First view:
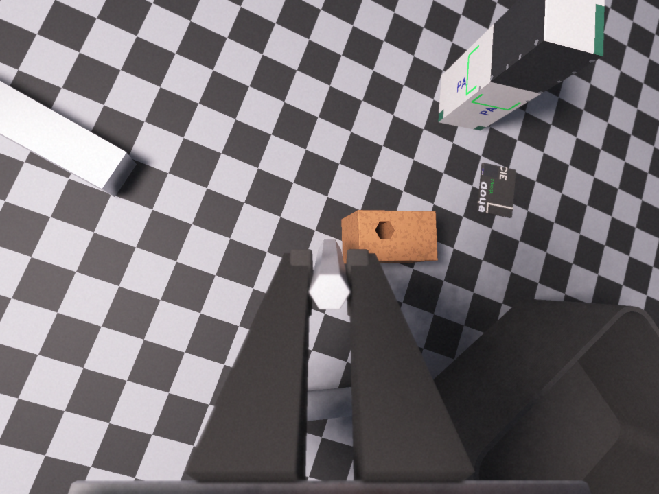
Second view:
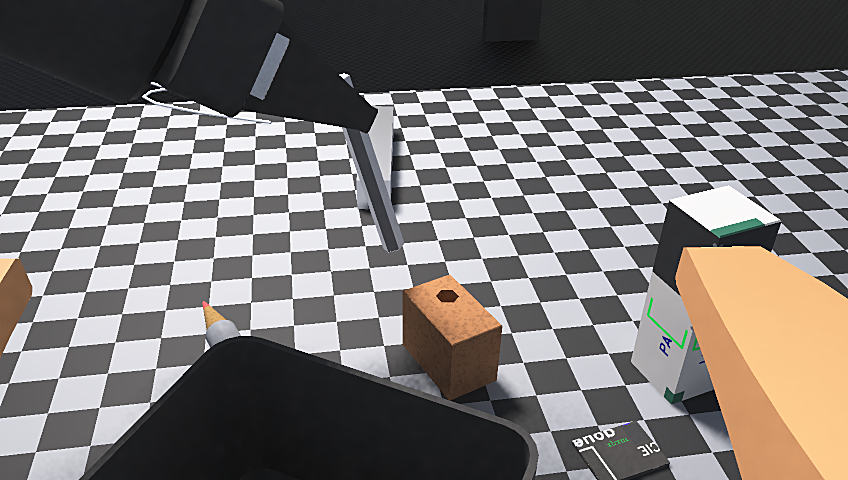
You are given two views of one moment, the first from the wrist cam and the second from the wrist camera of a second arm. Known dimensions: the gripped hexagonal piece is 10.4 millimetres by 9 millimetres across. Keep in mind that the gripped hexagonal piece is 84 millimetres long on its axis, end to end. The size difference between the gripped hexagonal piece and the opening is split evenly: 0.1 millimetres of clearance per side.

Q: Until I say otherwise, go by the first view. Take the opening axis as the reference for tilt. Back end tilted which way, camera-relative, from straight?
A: Toward the camera.
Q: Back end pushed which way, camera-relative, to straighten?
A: Away from the camera.
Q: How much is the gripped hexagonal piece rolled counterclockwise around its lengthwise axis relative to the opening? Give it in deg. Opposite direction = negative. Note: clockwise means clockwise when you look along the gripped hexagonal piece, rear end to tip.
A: 0.0
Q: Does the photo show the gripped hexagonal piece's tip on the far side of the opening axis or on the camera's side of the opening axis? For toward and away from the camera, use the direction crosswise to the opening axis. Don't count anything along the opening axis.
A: camera's side
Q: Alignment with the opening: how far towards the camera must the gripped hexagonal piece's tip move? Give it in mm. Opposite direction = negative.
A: -33.4
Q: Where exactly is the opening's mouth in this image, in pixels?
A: (384, 230)
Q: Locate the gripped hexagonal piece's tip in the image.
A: (329, 249)
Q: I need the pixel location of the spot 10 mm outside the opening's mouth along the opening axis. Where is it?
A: (392, 227)
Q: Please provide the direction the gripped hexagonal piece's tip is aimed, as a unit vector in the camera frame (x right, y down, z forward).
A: [0.00, -0.11, 0.99]
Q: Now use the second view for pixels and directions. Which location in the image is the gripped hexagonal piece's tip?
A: (394, 246)
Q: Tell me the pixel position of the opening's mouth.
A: (447, 296)
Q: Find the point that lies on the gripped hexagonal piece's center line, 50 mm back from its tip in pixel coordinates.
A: (362, 151)
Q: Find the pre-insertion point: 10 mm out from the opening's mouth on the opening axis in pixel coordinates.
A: (448, 278)
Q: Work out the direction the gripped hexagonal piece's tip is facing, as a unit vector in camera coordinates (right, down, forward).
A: [0.26, 0.84, 0.47]
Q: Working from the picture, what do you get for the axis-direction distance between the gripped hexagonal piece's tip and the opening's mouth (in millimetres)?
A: 11.7 mm
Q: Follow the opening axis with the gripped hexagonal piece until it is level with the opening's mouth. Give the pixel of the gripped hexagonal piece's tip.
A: (394, 266)
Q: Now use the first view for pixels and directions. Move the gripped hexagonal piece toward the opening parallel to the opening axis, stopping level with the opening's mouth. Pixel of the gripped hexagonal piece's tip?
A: (324, 250)
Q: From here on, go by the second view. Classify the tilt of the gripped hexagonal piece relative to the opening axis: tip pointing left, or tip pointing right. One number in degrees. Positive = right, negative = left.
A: 16.5
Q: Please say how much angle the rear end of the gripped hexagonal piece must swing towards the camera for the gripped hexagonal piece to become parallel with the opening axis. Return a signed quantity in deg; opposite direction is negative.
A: 5.4
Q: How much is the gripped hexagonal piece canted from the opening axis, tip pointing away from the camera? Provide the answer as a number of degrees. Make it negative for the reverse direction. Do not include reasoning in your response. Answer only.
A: -5.4
